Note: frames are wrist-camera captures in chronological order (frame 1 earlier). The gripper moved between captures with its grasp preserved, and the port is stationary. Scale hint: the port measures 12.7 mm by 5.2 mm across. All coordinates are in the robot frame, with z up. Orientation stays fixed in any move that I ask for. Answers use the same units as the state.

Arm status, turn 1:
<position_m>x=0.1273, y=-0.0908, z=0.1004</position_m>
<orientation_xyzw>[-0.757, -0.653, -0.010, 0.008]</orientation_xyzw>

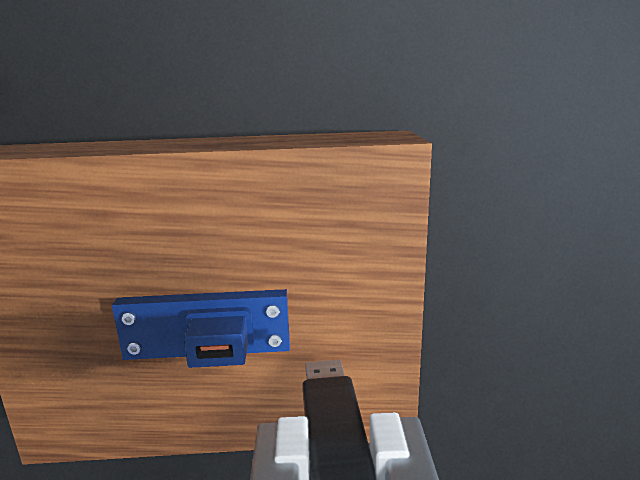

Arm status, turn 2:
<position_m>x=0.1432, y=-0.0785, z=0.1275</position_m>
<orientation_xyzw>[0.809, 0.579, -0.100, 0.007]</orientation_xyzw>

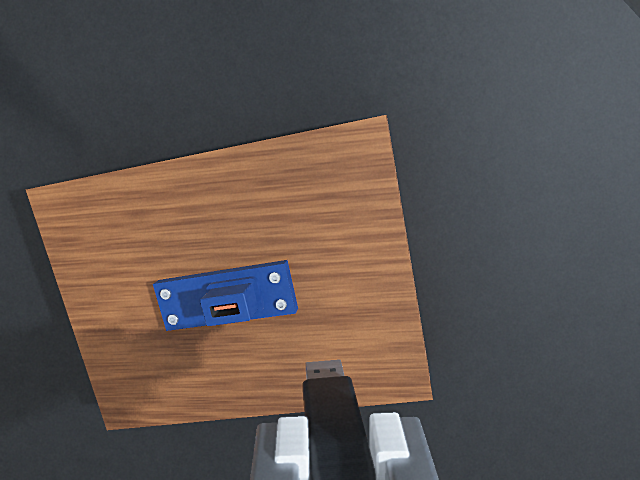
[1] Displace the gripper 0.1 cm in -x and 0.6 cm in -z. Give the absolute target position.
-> x=0.1422, y=-0.0785, z=0.1215
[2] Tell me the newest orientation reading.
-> [0.809, 0.579, -0.100, 0.007]
